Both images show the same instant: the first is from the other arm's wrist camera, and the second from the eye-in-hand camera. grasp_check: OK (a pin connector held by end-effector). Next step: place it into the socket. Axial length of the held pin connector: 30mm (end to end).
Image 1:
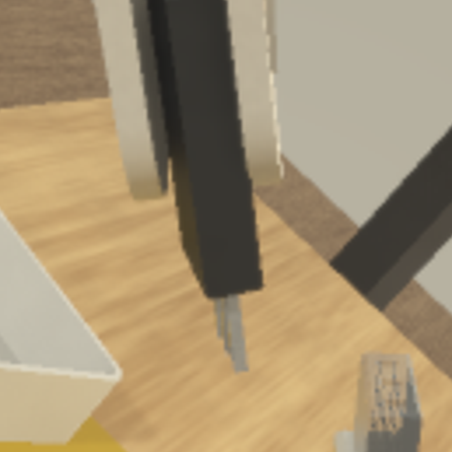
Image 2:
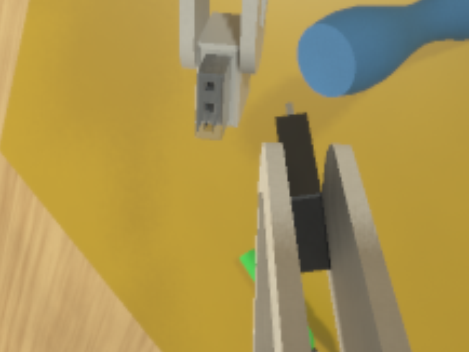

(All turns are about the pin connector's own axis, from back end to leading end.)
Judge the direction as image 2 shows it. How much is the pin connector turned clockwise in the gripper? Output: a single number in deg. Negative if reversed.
-11

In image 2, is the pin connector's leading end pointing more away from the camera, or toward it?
away

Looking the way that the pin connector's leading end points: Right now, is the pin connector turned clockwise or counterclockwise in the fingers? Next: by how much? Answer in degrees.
counterclockwise, 11°
